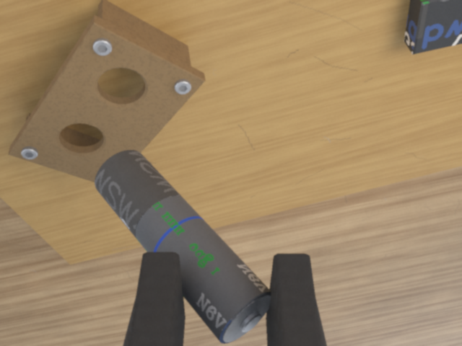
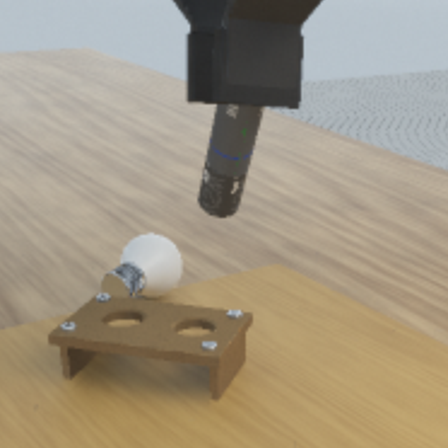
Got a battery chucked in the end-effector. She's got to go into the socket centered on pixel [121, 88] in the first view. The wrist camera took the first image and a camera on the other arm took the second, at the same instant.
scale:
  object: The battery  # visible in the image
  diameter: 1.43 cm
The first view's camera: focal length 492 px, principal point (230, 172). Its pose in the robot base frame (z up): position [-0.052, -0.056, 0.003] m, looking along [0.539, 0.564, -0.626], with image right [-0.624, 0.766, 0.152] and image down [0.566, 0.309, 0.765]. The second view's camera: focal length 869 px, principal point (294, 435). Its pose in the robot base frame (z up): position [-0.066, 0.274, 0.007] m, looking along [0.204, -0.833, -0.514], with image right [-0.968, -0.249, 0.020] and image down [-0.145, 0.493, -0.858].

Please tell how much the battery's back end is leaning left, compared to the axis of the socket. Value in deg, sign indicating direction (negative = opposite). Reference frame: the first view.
-30

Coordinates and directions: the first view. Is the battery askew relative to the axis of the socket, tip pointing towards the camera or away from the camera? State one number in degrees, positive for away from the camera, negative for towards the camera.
6

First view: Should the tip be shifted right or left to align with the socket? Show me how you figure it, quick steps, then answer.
Tip at (119, 172), socket at (121, 88)
Gap along the axis ≈ 44.3 mm
Pushed straight in, it lands at (118, 62)
Its miss has a component of 2.9 px left
Scale that way ≈ 3.24 px/mm
Offset = 2.9 / 3.24 = 0.9 mm
Final answer: right

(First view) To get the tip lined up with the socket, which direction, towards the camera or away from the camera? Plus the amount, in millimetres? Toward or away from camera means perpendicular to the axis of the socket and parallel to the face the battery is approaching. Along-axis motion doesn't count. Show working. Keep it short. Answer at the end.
The first view: tip at (119, 172), socket at (121, 88)
The second view: tip at (218, 203), socket at (194, 326)
Let g be the gap along the axis, d the offset away from the first view's camera, and s the offset to the right in the first view
s ≈ -0.9 mm
In the first view it looks 20.8 mm out along the axis: 0.65 g + 0.76 d = 20.8
In the second view it looks 41.5 mm out along the axis: 0.92 g - 0.06 d - 0.4 s = 41.5
Solving: g = 44.0 mm, d = -10.3 mm
Final answer: away, 10.3 mm
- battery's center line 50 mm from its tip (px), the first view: (248, 319)
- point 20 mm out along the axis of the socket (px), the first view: (122, 132)
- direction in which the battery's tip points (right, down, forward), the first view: [-0.63, -0.59, 0.50]
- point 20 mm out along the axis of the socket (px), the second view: (192, 273)
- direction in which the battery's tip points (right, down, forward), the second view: [-0.24, 0.50, 0.83]
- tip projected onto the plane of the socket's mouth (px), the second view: (221, 322)
